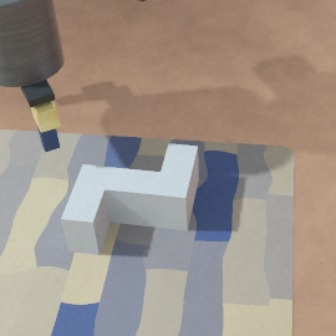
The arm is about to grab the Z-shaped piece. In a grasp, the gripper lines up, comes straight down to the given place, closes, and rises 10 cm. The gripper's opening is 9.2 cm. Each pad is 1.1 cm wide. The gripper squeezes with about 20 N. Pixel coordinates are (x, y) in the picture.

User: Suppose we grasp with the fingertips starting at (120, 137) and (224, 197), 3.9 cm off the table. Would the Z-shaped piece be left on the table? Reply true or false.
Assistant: true
